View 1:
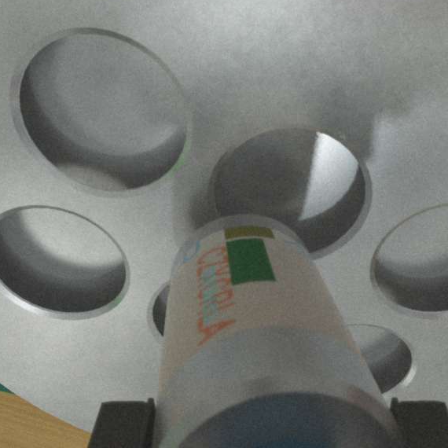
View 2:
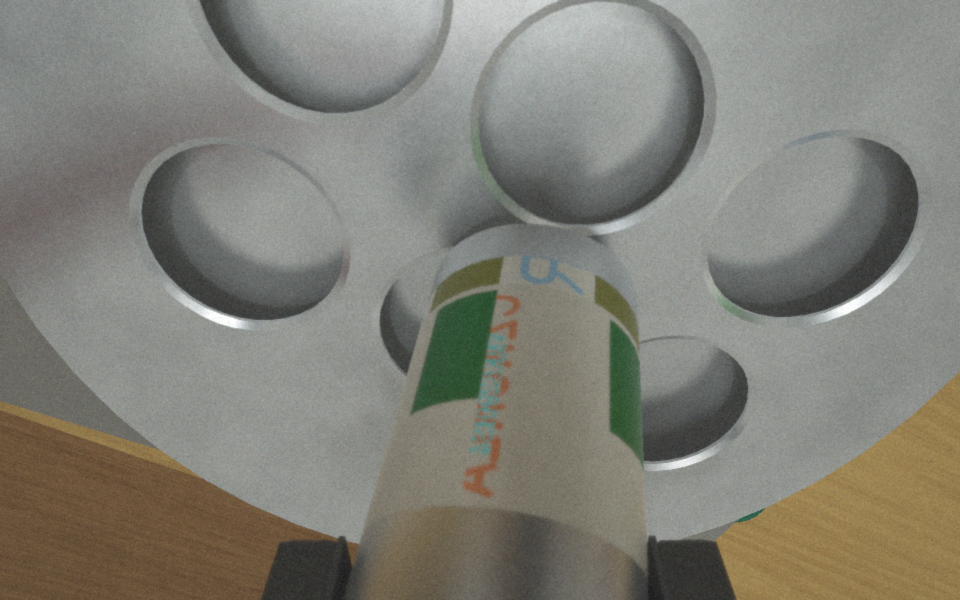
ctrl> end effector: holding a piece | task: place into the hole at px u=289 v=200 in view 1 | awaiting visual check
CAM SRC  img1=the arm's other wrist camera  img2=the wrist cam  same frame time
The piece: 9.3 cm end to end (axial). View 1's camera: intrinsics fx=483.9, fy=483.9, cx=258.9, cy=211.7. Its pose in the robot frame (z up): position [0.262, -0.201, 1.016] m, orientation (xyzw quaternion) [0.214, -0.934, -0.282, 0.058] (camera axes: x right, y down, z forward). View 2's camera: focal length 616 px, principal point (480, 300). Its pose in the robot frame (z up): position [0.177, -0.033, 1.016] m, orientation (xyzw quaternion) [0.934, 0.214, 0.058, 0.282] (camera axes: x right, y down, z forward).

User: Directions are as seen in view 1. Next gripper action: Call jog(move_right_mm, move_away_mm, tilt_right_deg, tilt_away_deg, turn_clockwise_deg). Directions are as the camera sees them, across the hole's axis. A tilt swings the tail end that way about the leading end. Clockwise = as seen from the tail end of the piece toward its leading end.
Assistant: jog(15.8, -21.8, -8, 13, 0)
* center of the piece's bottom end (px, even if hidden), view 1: (242, 278)
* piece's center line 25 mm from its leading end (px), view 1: (250, 319)
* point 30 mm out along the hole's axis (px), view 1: (293, 256)
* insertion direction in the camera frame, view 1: [0.01, -0.55, 0.83]
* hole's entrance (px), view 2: (470, 333)
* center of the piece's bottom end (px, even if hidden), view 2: (533, 296)
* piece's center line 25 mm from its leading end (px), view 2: (523, 381)
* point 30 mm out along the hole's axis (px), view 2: (467, 408)
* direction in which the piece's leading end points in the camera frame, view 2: [0.15, -0.72, 0.68]
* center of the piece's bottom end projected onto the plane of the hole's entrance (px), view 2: (530, 265)
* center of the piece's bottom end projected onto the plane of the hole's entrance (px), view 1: (244, 251)
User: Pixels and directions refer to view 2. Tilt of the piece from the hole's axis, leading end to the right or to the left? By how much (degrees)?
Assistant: 8.2° right
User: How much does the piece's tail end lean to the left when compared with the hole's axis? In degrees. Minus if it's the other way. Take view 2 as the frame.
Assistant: +8.2
